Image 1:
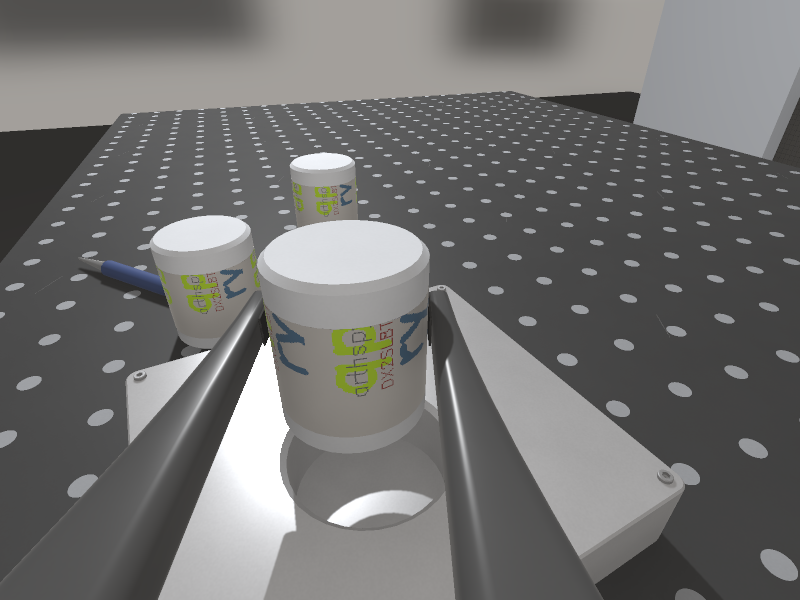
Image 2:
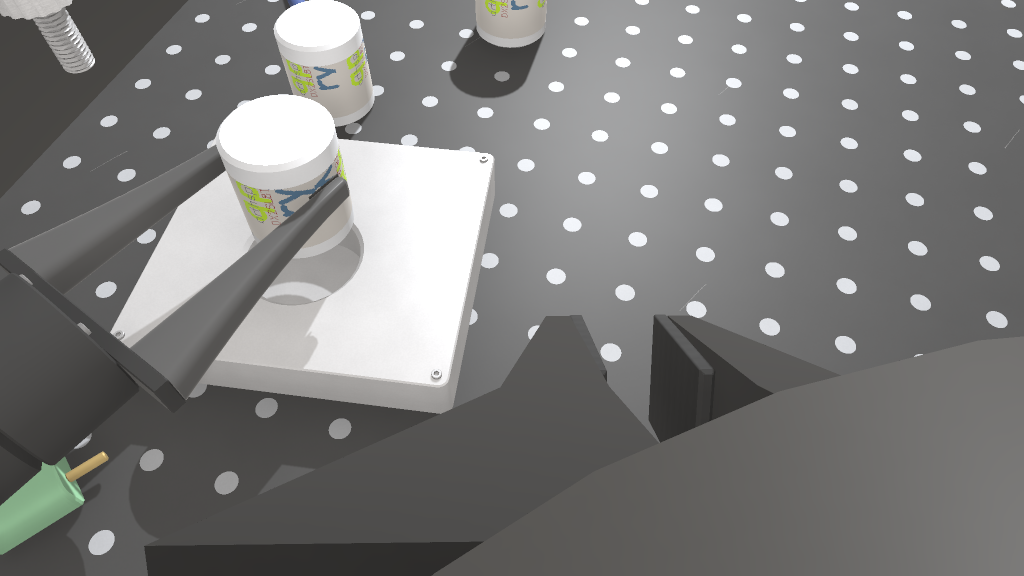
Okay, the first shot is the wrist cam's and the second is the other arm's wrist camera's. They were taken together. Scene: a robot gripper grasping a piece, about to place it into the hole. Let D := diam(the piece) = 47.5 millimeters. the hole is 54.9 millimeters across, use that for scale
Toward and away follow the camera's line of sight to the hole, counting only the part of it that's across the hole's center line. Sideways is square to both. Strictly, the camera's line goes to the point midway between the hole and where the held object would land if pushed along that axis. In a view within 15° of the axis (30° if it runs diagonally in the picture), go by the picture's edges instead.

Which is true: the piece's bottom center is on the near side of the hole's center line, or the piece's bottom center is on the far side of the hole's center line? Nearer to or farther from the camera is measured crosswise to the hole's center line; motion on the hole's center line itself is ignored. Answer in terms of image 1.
far side
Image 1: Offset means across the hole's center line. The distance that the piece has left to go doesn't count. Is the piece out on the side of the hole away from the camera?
Yes
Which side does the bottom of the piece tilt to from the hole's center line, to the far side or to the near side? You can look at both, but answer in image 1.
near side
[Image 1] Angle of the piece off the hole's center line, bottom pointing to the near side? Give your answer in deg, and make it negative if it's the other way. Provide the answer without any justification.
2
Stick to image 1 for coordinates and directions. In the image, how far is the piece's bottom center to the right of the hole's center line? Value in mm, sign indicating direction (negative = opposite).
-3.8
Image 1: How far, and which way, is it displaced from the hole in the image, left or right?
3.8 mm left
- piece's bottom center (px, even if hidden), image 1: x=355, y=402
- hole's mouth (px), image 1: x=369, y=446
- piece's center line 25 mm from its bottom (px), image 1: x=350, y=342
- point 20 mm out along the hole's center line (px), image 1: x=366, y=403
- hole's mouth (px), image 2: x=302, y=254
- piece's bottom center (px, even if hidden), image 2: x=304, y=222
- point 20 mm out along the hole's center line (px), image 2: x=291, y=227
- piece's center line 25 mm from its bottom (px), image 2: x=292, y=184
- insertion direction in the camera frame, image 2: [-0.01, 0.57, 0.82]
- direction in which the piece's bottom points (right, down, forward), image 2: [-0.03, 0.60, 0.80]
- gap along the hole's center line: 10.7 mm
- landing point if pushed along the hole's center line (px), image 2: x=309, y=236
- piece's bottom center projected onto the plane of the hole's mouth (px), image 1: x=356, y=424
